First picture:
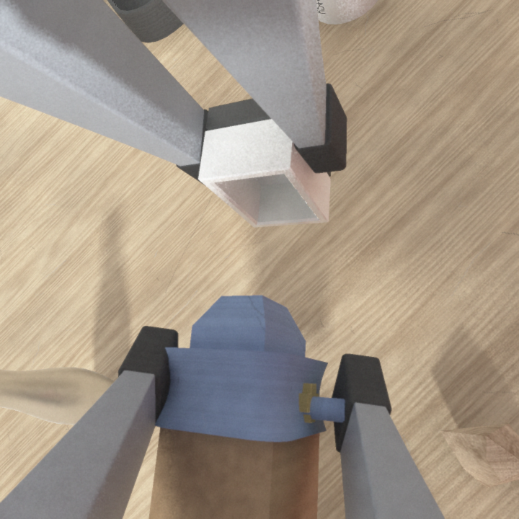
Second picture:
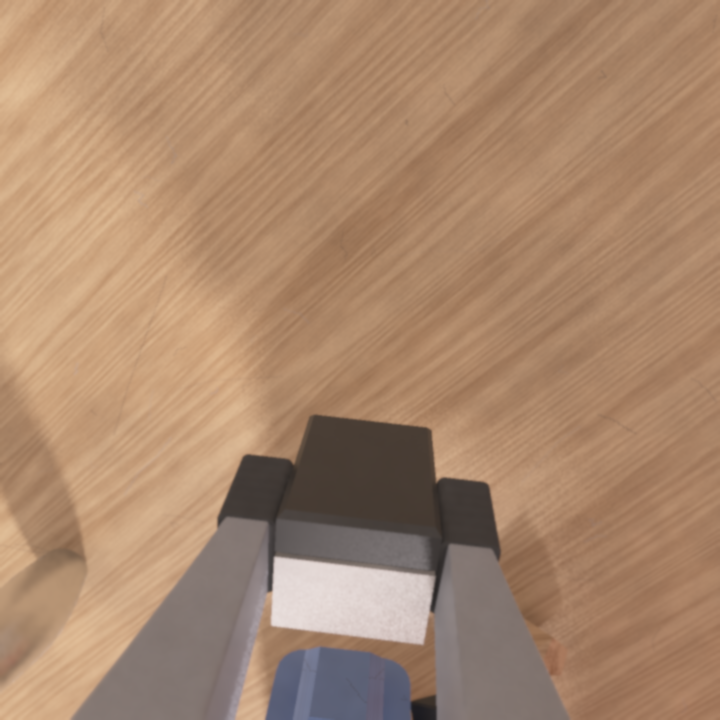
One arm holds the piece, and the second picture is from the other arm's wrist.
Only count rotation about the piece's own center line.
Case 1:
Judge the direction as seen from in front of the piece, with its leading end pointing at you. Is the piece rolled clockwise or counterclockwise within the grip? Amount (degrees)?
25 degrees clockwise
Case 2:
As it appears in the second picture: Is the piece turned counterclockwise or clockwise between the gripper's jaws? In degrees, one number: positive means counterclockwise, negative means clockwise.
-25
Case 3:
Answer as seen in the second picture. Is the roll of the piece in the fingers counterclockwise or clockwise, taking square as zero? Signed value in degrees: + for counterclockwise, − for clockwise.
-25
